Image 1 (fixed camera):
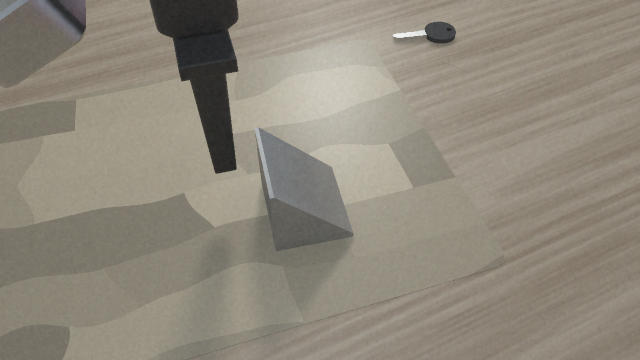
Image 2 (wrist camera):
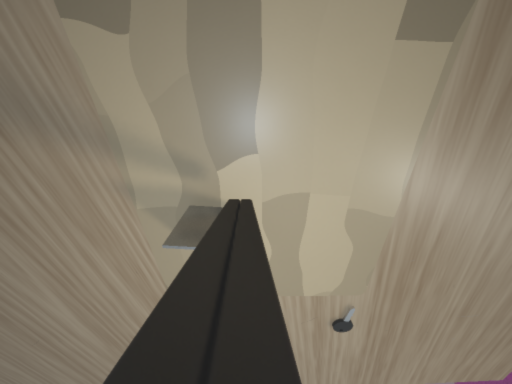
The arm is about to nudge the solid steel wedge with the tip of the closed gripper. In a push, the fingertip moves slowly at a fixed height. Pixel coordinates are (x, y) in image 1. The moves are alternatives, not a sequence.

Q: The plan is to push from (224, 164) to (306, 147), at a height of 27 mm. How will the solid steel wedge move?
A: It slides, and turns clockwise by about 50° (seen from above).

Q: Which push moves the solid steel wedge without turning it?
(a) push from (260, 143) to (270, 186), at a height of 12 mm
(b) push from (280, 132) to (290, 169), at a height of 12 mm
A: (b)

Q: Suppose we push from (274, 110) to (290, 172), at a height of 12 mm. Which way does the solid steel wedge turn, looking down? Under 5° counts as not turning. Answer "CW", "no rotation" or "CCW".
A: no rotation
